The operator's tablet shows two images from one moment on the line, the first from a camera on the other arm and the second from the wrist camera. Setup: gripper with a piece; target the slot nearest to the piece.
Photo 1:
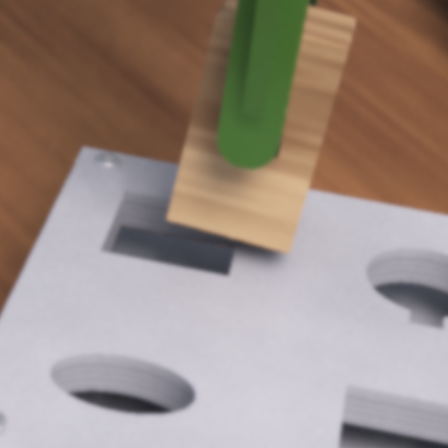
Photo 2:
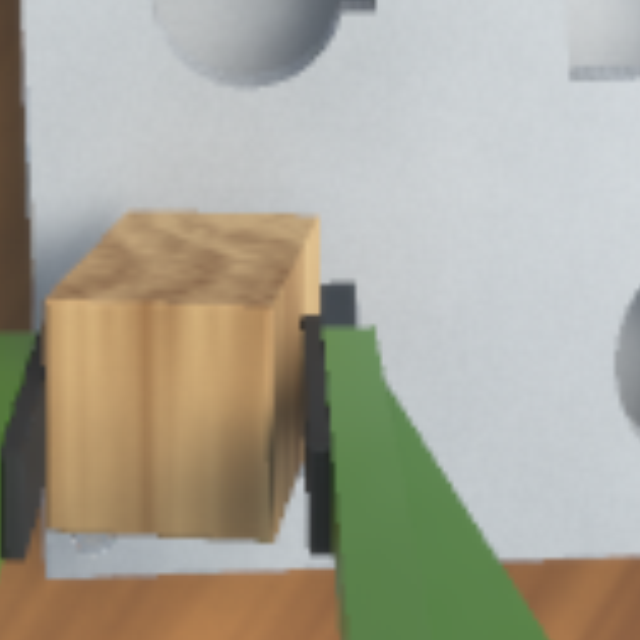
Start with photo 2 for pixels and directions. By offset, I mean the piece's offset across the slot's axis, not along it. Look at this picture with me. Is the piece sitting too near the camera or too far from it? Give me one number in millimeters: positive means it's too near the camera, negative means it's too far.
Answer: +8.7 mm
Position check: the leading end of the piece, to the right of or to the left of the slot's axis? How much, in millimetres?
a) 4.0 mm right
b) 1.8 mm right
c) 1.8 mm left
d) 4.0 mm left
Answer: d
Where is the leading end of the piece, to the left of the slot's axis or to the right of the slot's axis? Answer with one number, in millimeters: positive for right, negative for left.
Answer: -4.0
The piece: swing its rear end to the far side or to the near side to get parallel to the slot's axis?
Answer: far side
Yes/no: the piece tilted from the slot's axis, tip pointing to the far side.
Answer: yes
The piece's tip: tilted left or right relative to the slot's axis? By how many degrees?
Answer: right, 9°
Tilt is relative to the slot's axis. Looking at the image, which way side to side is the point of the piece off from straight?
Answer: Right
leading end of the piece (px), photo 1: (235, 217)
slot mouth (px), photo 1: (175, 232)
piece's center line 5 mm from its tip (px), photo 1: (243, 188)
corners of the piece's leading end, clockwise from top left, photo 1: (187, 183), (297, 213), (286, 253), (169, 221)
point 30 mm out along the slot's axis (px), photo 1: (201, 56)
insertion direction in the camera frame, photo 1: [-0.10, 0.78, 0.62]
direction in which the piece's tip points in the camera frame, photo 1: [-0.20, 0.84, 0.50]
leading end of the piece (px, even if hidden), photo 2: (224, 308)
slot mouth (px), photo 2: (261, 382)
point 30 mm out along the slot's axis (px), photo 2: (260, 519)
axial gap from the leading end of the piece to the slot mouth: 2.8 mm
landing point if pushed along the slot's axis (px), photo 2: (225, 298)
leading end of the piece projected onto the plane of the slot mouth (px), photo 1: (232, 232)
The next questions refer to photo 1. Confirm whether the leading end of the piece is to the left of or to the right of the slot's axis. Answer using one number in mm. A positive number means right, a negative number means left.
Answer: 9.2
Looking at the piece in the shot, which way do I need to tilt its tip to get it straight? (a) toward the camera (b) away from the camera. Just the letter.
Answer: b
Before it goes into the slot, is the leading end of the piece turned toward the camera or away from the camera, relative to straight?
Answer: toward
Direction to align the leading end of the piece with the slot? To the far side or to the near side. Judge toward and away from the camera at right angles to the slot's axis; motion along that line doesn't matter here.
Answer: near side
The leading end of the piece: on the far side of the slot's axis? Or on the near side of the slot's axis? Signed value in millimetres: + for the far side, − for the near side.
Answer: 2.8
